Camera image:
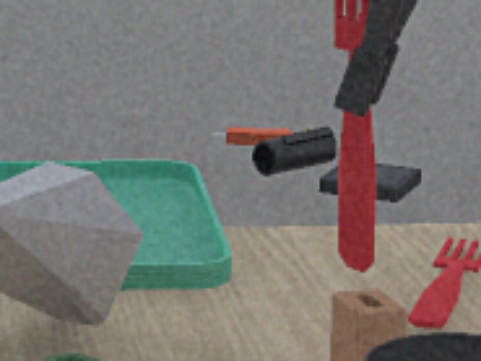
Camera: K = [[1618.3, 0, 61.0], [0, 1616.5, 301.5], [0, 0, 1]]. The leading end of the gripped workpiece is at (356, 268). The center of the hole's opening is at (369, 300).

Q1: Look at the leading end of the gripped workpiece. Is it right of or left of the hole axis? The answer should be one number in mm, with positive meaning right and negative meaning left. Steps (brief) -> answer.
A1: Leading end at (356, 268), hole at (369, 300)
Gap along the axis ≈ 10.1 mm
Pushed straight in, it lands at (355, 298)
Its miss has a component of 14.5 px left
Scale that way ≈ 3.14 px/mm
Offset = 14.5 / 3.14 = 4.6 mm
Answer: -4.6

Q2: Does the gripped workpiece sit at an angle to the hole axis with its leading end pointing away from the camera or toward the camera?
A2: away

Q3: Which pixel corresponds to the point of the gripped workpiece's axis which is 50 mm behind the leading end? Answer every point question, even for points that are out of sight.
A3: (357, 121)

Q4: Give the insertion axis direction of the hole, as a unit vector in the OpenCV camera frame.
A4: [0.01, 0.96, 0.27]

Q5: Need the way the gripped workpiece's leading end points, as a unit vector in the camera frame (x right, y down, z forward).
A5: [0.07, 0.90, 0.43]
